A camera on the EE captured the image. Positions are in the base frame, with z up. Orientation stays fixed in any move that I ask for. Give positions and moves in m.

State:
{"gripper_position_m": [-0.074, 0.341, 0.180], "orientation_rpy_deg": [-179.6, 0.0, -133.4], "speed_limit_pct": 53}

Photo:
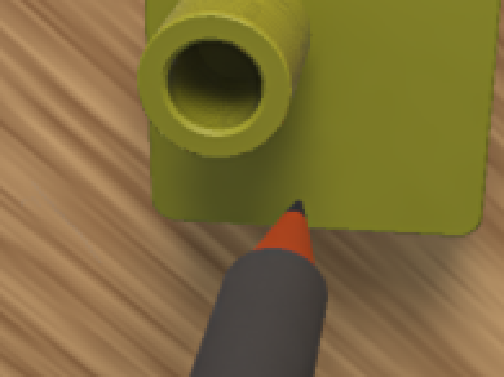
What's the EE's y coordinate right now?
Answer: 0.341
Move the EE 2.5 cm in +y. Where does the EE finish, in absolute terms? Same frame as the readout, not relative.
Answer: [-0.074, 0.366, 0.180]
